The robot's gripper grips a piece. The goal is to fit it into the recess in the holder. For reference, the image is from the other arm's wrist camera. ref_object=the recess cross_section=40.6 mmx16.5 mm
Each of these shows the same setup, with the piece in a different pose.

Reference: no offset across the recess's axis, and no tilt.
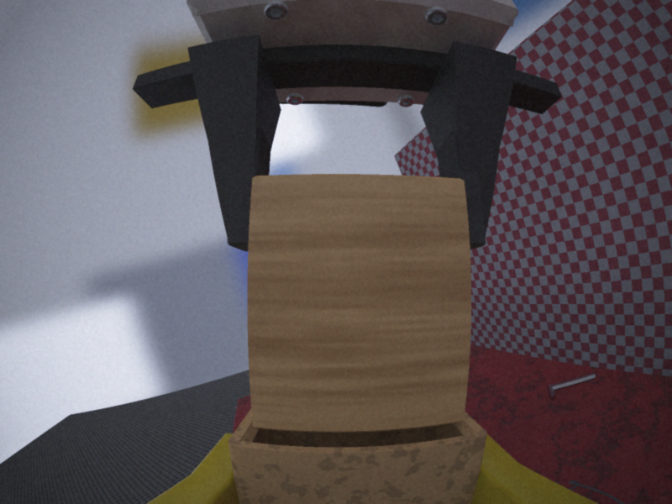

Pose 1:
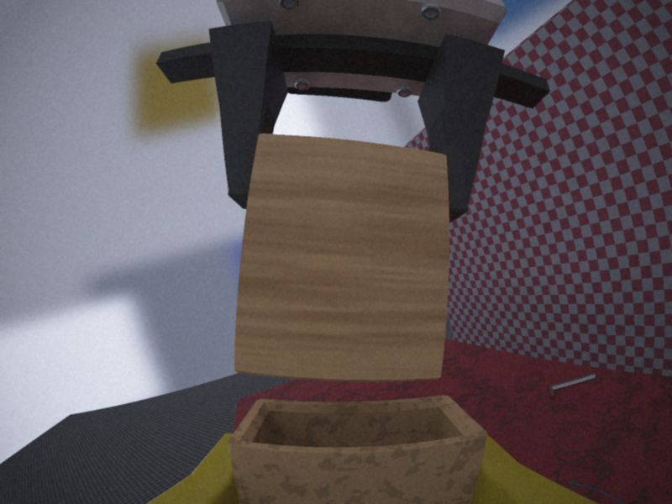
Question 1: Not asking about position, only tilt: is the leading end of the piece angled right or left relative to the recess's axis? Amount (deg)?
4° left
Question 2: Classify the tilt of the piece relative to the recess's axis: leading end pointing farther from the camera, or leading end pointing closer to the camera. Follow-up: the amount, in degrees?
1° closer
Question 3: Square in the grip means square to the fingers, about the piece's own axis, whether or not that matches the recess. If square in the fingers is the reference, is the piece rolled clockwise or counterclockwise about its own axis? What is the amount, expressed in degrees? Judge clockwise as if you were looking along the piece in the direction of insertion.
5° counterclockwise
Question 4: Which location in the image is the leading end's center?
(337,370)
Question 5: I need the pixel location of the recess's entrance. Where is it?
(358,422)

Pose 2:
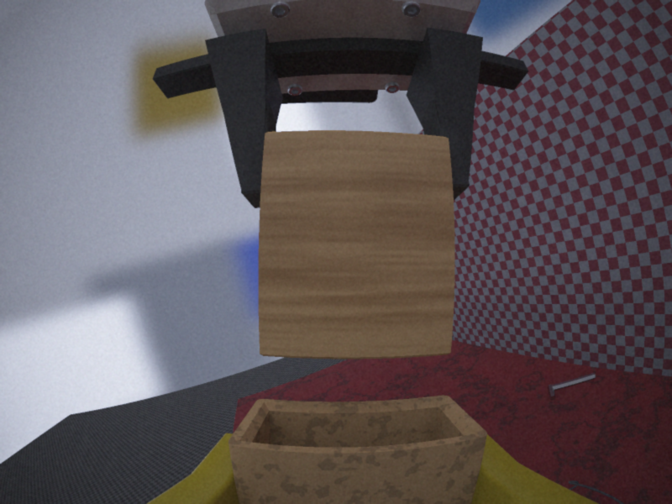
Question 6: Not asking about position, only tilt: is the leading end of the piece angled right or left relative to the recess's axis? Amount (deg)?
1° left
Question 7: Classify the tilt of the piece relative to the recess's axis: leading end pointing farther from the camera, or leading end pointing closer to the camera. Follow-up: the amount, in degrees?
4° farther
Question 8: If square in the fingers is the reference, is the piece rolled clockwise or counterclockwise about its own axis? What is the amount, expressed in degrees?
0°
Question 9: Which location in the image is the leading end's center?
(355,348)
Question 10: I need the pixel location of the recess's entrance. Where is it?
(358,422)

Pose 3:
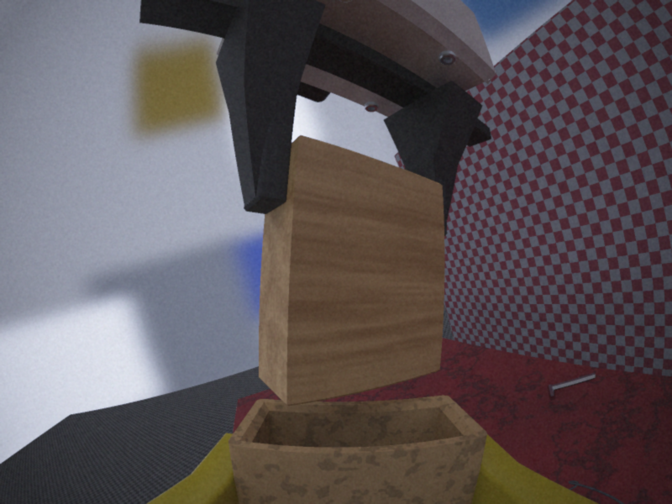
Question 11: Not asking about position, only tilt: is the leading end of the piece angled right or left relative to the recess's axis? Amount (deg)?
2° left
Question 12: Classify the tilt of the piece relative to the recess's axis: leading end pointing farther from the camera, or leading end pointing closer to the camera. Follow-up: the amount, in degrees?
0°
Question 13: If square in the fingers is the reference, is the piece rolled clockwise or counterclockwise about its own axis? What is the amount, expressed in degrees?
0°
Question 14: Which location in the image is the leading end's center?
(356,379)
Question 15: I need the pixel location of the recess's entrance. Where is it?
(358,422)

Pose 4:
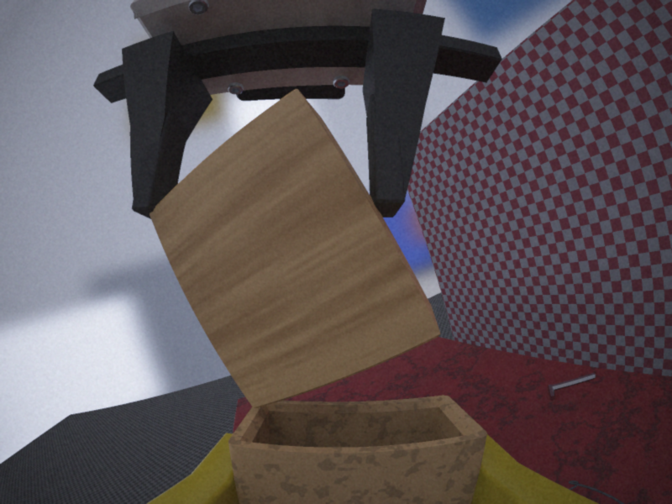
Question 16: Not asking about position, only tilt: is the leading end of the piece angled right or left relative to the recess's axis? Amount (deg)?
29° right
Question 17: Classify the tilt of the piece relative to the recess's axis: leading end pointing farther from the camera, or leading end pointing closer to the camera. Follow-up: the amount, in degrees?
7° farther
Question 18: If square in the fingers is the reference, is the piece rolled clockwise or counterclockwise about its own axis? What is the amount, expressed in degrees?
15° clockwise
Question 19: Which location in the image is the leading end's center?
(344,363)
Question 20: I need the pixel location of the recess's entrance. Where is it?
(358,422)

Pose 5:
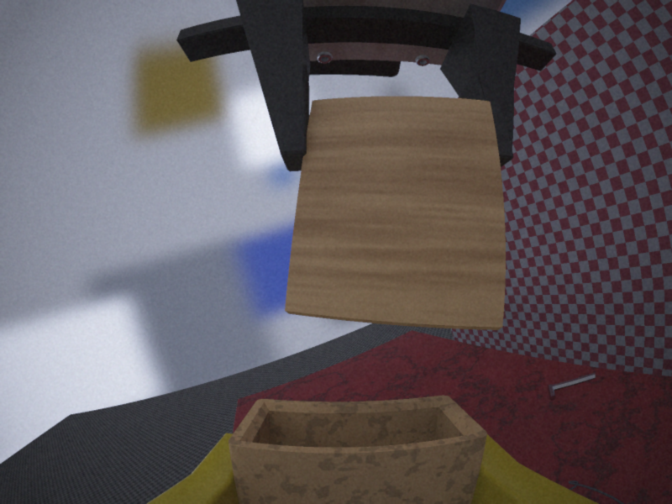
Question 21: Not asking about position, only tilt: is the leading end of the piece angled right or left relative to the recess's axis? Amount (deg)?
5° left
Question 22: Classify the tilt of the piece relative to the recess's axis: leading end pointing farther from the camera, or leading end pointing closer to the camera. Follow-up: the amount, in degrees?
3° closer
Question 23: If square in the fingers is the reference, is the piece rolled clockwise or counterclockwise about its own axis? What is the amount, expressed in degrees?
13° clockwise
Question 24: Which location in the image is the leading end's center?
(393,321)
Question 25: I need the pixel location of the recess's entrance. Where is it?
(358,422)

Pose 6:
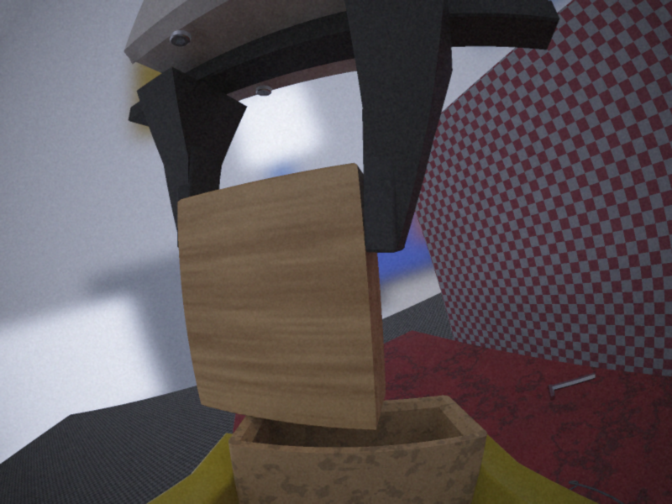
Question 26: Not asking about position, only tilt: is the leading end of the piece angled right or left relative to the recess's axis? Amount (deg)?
5° right
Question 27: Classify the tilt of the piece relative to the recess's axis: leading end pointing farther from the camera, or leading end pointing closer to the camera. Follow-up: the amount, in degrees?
5° farther
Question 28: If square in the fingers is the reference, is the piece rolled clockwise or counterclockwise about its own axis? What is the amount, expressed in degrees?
6° counterclockwise
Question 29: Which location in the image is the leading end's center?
(291,405)
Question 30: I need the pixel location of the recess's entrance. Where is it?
(358,422)

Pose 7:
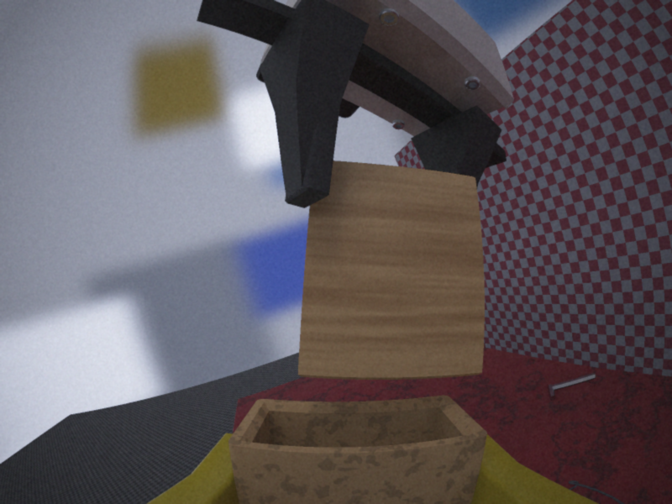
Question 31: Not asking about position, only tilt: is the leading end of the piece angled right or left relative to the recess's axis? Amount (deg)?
2° left
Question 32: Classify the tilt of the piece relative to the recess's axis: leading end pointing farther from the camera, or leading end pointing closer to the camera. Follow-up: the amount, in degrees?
7° closer
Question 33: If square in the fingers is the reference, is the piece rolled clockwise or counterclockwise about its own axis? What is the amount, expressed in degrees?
30° clockwise
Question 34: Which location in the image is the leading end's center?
(388,373)
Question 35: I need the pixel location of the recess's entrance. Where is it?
(358,422)
